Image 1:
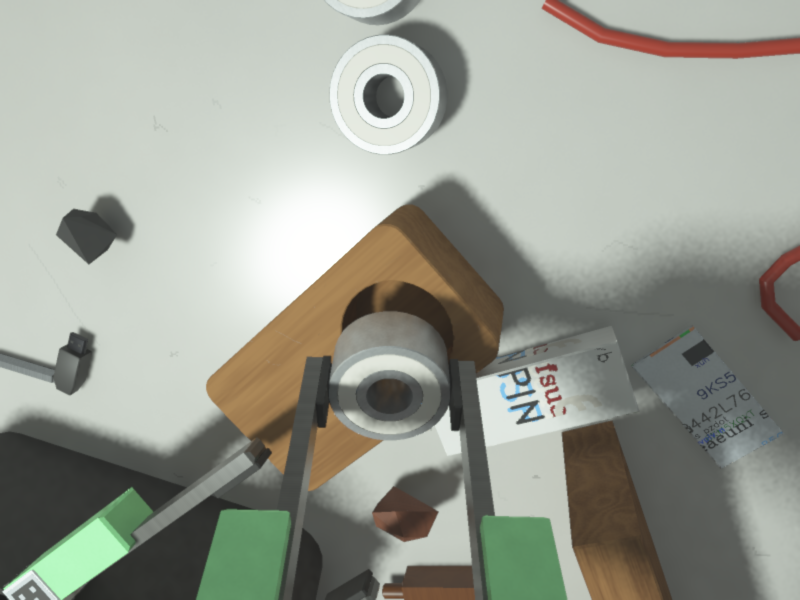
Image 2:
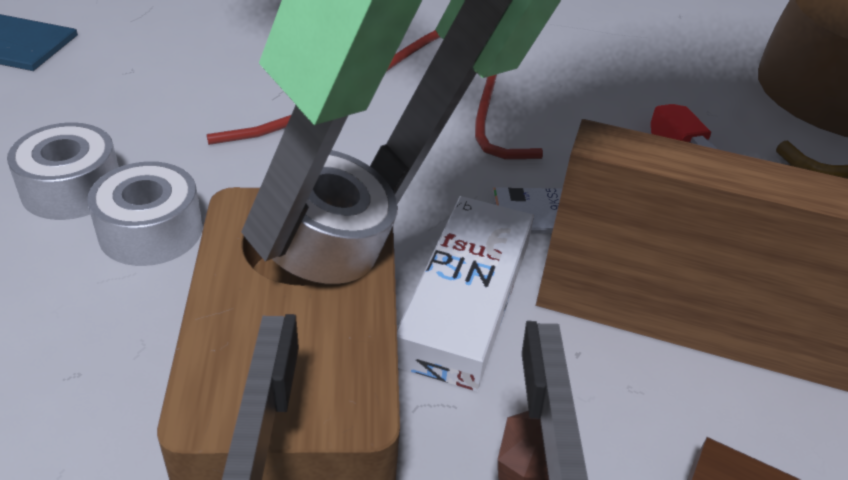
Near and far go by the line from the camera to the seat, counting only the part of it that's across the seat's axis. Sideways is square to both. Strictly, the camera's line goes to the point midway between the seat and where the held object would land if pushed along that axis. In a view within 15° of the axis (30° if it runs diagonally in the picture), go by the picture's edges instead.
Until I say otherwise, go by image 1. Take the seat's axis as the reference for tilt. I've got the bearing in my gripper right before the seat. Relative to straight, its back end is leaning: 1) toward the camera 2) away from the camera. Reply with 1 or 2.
2
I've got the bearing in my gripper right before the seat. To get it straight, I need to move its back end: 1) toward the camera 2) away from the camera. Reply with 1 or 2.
1
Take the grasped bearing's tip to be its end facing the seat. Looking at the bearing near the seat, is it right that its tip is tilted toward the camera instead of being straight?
Yes
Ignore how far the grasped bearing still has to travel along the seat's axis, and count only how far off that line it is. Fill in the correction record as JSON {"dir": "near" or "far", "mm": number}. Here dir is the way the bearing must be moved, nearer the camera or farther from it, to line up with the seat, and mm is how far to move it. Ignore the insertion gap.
{"dir": "near", "mm": 5.3}
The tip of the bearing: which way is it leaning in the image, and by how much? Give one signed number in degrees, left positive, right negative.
16.0°
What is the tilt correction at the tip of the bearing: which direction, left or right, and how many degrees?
Right, 16.0°
